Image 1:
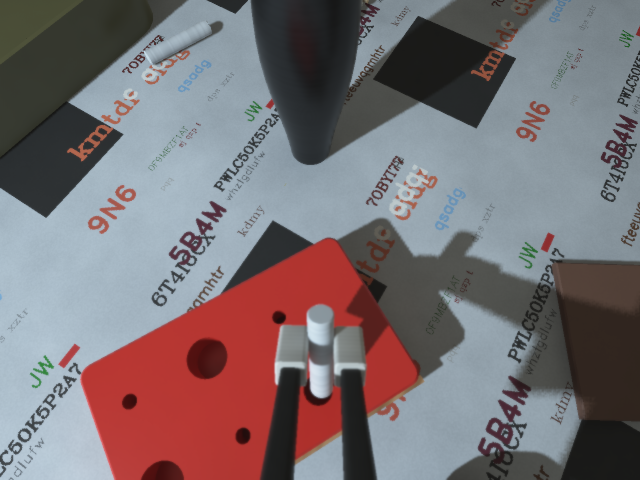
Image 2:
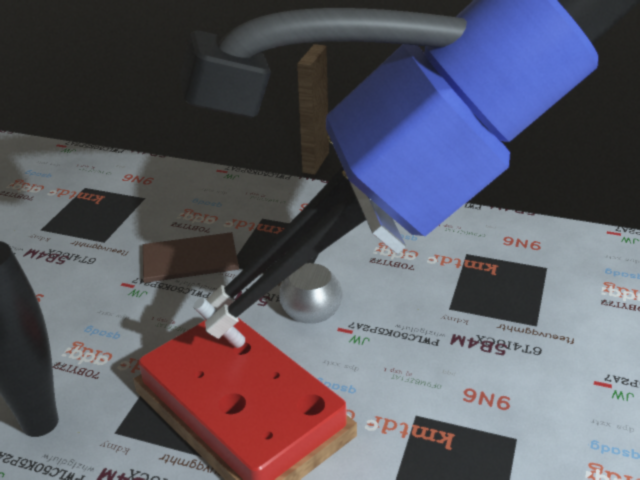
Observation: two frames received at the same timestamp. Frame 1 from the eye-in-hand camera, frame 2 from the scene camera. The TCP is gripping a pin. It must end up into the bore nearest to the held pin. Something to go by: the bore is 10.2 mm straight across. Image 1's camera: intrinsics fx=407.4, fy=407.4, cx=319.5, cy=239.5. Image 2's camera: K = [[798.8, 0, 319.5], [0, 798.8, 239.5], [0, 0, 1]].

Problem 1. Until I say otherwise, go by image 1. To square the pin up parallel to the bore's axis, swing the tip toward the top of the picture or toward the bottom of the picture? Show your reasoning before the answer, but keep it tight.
Tip at (321, 387)
30 mm back along its center line: (320, 332)
If it were straight, that would be at (322, 386)
The difference has a component of 55.4 px toward the top of the picture
At about 3.74 px/mm, that's 55.4 / 3.74 = 14.8 mm
Its rear end leans asin(14.8 / 30) = 30° that way, so its tip points toward the bottom of the picture
Final answer: Up
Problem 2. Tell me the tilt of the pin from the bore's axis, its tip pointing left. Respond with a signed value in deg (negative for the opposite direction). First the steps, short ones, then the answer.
Tip at (321, 387)
30 mm back along its center line: (320, 332)
If it were straight, that would be at (322, 386)
The difference has a component of 1.7 px left
At about 3.6 px/mm, that's 1.7 / 3.6 = 0.5 mm
Its rear end leans asin(0.5 / 30) = 1° that way, so its tip points right
Final answer: -1
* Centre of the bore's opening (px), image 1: (318, 389)
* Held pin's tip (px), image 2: (239, 342)
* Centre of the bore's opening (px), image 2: (241, 348)
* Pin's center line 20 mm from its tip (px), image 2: (218, 322)
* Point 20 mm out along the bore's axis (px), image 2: (238, 321)
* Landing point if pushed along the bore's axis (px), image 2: (240, 347)
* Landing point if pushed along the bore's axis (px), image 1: (321, 388)
